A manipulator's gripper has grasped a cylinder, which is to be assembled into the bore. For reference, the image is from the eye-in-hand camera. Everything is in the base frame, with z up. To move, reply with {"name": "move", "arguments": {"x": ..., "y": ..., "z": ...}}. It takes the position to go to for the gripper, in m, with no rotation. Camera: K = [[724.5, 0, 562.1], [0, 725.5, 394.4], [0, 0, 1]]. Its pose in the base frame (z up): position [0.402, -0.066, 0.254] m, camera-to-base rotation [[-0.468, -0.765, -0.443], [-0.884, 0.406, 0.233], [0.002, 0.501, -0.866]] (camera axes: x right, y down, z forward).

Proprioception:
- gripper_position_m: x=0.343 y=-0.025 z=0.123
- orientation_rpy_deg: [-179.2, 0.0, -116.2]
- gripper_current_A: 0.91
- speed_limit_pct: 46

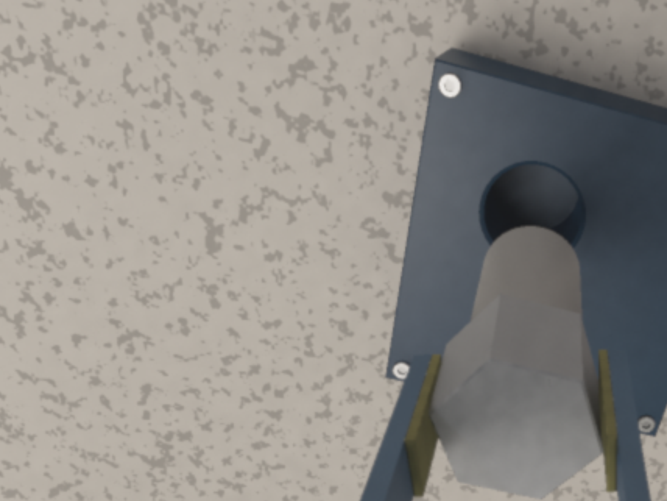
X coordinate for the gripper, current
0.343 m

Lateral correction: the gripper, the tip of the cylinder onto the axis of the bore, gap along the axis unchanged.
{"name": "move", "arguments": {"x": 0.349, "y": -0.027, "z": 0.123}}

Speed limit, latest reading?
46%
